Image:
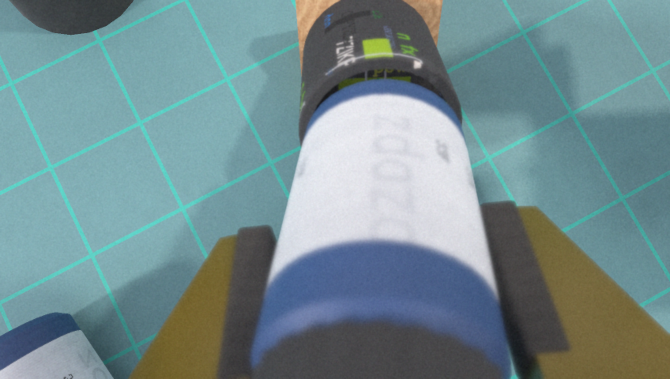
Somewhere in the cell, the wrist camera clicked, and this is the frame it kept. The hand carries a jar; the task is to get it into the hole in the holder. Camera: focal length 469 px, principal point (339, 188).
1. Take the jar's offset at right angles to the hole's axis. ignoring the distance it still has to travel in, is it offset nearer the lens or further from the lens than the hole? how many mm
nearer the lens, 5.9 mm

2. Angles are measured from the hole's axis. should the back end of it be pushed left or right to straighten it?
right

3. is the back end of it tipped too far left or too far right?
left

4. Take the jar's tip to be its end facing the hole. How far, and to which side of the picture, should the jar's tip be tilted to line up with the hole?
6° to the left

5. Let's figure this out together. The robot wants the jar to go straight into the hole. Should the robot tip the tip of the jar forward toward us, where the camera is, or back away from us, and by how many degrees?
Forward toward us, 2 degrees.

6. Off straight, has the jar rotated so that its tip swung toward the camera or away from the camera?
Away from the camera

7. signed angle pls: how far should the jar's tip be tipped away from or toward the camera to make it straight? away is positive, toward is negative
-2°
